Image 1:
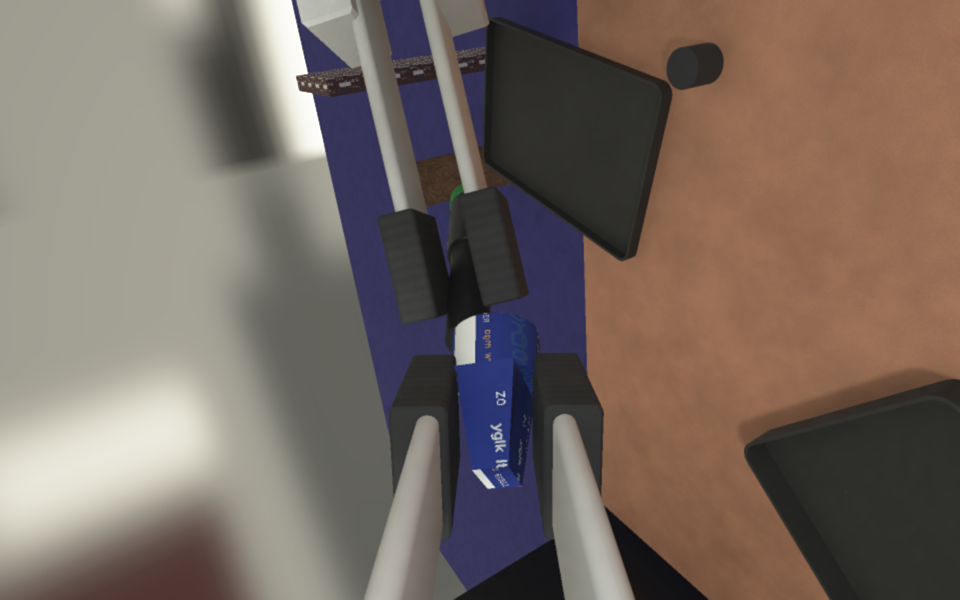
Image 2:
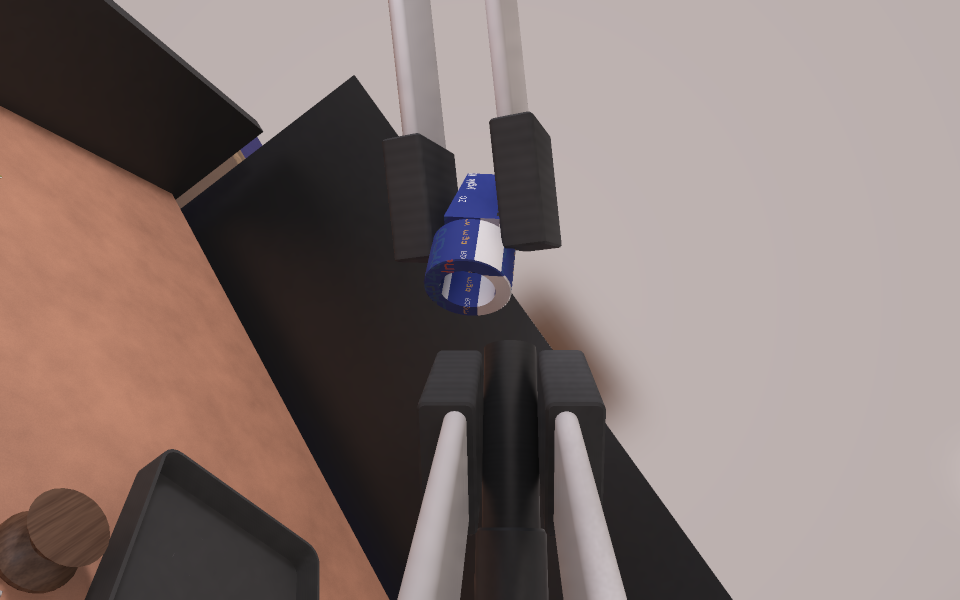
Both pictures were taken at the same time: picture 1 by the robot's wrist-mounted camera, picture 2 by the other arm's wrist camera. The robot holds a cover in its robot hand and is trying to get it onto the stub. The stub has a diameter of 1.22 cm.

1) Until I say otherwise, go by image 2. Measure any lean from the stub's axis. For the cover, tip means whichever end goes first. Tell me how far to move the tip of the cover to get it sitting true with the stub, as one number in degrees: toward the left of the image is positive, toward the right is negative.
-5°
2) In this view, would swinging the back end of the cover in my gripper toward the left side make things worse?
No
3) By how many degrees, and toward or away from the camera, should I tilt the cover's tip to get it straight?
15 degrees, away from the camera.
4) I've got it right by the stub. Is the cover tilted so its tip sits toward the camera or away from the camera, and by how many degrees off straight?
Tip toward the camera, 15°
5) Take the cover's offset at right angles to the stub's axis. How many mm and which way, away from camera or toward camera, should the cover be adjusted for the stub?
8.8 mm away from the camera.
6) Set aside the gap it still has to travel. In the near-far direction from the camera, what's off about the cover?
It's too near the camera.
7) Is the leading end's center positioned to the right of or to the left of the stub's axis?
Left
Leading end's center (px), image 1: [495, 336]
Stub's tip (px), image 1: [468, 340]
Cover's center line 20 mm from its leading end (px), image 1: [496, 415]
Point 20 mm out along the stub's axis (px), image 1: [467, 398]
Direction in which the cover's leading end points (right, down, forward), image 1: [0.00, -0.81, 0.59]
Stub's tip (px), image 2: [510, 348]
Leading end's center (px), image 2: [467, 289]
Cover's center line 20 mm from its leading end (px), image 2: [476, 228]
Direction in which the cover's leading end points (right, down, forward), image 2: [-0.11, 0.78, -0.61]
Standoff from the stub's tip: 11.1 mm
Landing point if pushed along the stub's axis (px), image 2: [466, 335]
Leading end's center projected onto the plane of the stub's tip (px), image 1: [494, 306]
